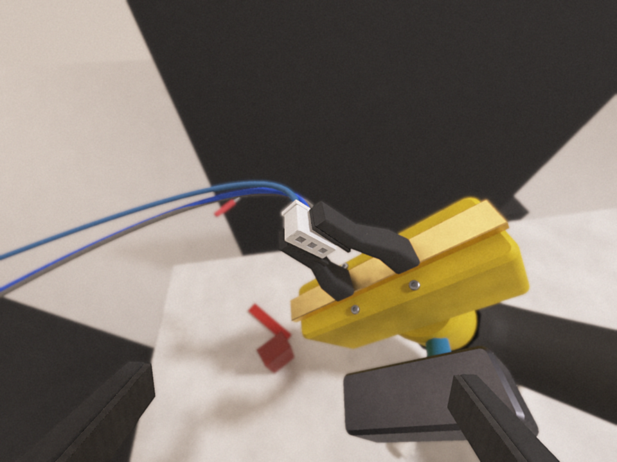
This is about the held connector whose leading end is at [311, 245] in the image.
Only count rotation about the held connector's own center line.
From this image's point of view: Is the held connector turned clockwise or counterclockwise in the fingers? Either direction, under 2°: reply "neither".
Counterclockwise
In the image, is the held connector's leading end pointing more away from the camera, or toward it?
Toward
